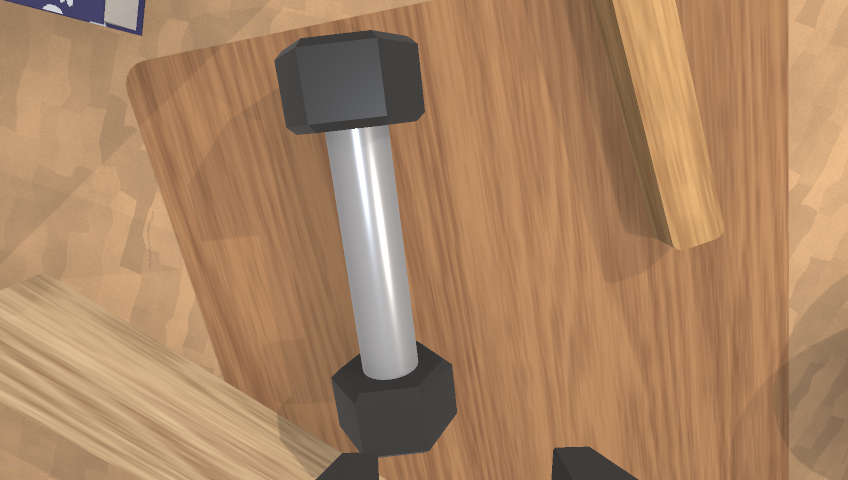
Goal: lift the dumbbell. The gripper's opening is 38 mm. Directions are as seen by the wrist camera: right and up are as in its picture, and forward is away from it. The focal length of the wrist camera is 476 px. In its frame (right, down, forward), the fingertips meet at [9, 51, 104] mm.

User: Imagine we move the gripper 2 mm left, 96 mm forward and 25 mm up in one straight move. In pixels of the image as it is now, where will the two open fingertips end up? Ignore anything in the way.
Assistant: [395, 302] and [485, 300]

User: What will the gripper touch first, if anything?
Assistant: The dumbbell

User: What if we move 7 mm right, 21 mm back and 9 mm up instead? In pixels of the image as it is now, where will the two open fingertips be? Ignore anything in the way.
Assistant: [404, 478] and [622, 472]

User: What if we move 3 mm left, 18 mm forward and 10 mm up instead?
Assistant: [374, 398] and [521, 395]
